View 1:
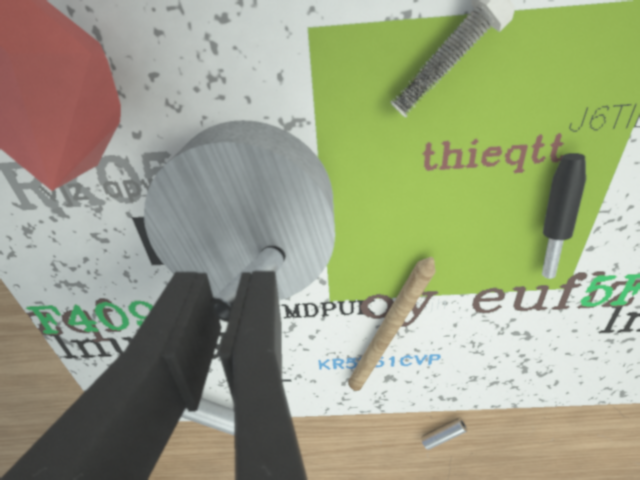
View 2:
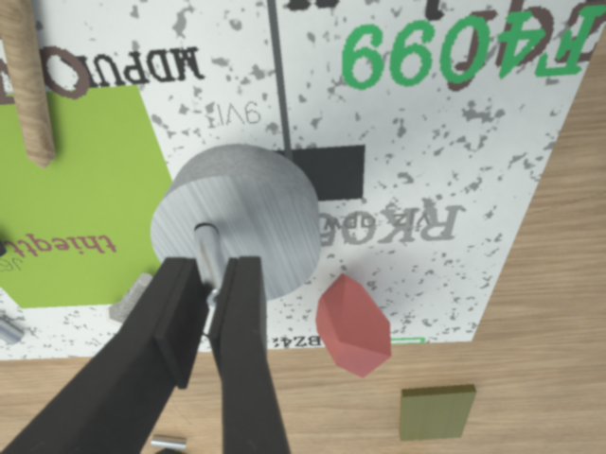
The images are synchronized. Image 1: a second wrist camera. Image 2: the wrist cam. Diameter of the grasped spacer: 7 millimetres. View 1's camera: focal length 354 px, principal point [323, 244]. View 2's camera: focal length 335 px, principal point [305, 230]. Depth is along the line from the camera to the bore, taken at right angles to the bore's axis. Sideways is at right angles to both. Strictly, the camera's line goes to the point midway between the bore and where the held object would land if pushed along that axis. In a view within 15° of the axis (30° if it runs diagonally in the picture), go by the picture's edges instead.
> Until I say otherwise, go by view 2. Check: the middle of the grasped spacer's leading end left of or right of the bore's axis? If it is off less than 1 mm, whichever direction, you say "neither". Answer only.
neither
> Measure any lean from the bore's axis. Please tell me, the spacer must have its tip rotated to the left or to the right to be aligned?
To the right.
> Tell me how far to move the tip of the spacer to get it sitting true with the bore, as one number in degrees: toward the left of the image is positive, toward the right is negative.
-21°
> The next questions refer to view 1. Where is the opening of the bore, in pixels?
[273, 255]
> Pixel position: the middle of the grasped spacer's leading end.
[272, 258]
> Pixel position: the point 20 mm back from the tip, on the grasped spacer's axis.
[231, 300]
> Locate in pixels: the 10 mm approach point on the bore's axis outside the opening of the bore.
[268, 277]
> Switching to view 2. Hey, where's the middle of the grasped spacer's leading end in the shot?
[205, 235]
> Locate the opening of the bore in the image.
[206, 232]
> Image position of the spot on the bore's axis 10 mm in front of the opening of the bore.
[198, 255]
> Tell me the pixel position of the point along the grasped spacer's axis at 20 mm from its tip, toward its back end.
[218, 286]
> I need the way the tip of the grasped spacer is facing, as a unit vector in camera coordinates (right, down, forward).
[-0.36, -0.63, 0.68]
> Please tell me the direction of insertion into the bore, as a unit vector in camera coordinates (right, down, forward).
[0.00, -0.63, 0.78]
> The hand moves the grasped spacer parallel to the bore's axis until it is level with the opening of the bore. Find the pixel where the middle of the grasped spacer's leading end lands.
[206, 232]
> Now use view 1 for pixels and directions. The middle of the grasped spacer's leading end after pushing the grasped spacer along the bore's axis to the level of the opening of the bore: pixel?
[273, 255]
